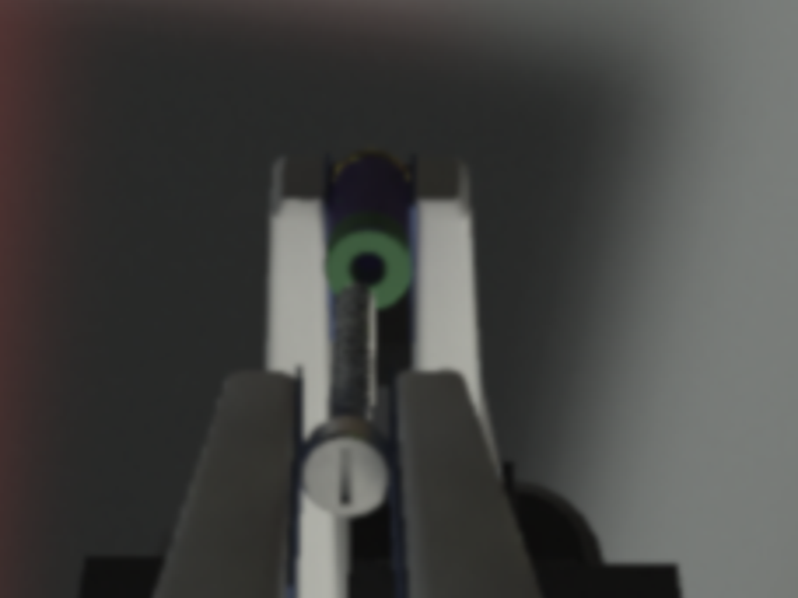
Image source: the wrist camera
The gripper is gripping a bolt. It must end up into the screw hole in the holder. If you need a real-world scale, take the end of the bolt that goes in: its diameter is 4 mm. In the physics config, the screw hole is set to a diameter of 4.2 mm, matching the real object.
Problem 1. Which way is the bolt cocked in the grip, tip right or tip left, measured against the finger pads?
Right
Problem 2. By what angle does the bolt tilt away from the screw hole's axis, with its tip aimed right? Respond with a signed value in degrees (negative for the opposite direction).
0
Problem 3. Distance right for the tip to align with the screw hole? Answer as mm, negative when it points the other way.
1.1
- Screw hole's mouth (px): x=367, y=269
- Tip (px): x=356, y=300
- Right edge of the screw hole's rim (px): x=387, y=270
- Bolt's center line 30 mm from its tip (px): x=345, y=470
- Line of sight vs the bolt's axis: 27°
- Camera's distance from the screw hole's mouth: 16.1 cm
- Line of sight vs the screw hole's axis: 26°
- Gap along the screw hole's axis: 7.3 mm
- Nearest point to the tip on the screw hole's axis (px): x=366, y=301
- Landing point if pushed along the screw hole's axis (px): x=357, y=268
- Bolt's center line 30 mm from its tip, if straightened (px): x=345, y=470
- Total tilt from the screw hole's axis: 0°
